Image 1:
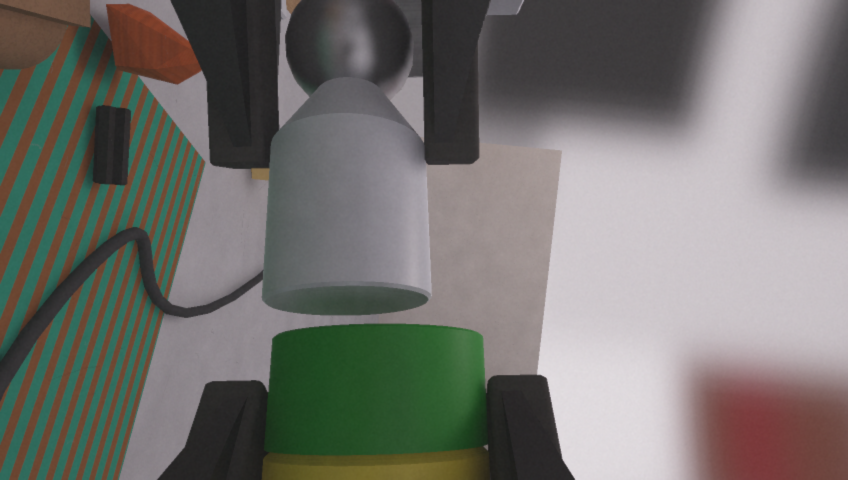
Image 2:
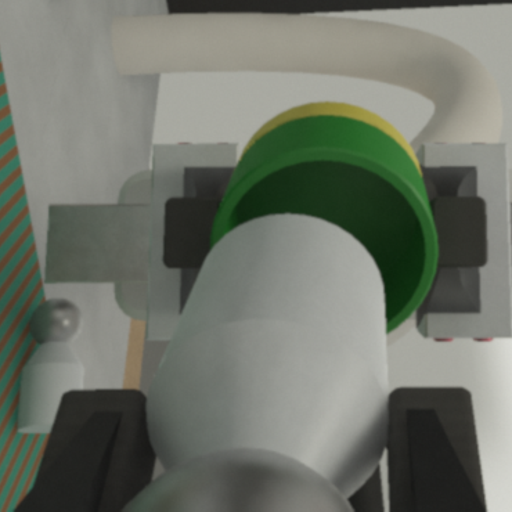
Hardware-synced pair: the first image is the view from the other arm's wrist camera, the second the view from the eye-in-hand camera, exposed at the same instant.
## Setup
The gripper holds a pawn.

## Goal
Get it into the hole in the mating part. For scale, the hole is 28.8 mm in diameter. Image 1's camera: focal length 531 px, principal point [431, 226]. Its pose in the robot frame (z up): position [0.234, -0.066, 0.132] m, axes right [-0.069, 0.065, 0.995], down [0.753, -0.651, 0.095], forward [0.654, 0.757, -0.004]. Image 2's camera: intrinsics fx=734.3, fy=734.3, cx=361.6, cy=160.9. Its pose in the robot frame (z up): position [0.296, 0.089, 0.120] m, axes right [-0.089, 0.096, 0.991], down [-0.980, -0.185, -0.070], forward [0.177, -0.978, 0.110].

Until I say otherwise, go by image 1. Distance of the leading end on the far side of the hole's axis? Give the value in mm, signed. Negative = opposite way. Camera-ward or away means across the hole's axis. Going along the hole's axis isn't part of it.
-3.2
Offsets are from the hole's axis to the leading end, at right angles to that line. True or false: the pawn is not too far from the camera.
True
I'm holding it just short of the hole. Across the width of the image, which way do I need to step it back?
To the right.
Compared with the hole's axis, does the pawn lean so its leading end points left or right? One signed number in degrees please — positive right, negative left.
1
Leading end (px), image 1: [348, 302]
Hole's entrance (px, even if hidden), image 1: [379, 338]
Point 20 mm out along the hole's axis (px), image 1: [381, 217]
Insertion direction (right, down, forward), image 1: [0.02, 0.95, -0.32]
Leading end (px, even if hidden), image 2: [291, 297]
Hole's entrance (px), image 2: [324, 255]
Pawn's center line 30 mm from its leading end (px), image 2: [261, 455]
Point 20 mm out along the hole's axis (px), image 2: [318, 336]
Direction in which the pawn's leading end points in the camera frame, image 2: [0.01, -0.35, 0.94]
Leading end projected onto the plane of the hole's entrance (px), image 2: [293, 279]
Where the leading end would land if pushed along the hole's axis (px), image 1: [347, 335]
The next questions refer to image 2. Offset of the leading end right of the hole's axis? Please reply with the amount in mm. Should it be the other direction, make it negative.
-4.0
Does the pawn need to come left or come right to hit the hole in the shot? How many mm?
Right, 4.0 mm
